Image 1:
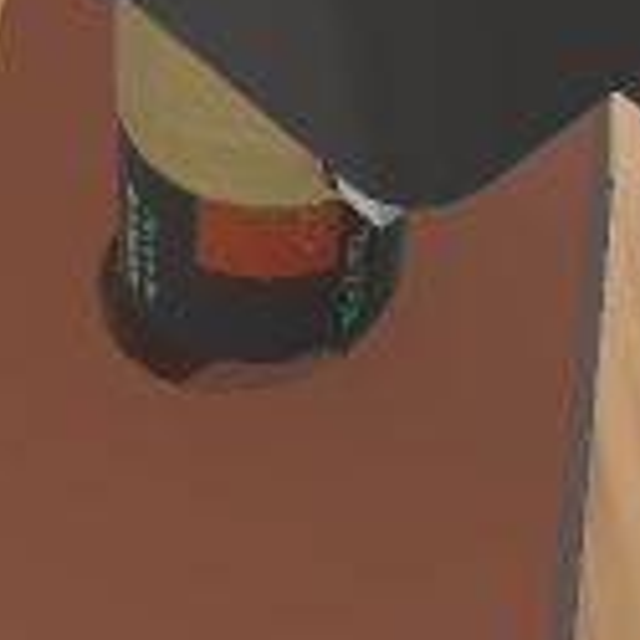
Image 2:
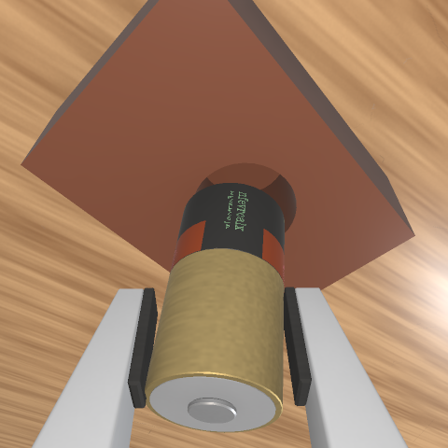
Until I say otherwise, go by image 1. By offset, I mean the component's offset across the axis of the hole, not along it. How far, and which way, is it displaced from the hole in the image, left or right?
1.7 mm right

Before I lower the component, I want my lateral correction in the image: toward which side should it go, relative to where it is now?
The left.

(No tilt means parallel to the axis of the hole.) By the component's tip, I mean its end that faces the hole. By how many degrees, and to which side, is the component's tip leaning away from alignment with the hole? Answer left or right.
8 degrees, left

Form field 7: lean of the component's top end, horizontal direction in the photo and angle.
Right, 8°

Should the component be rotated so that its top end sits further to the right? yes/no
no

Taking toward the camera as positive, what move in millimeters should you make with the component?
-2.3 mm

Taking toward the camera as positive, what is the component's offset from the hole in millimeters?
2.3 mm

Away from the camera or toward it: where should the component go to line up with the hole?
Away from it
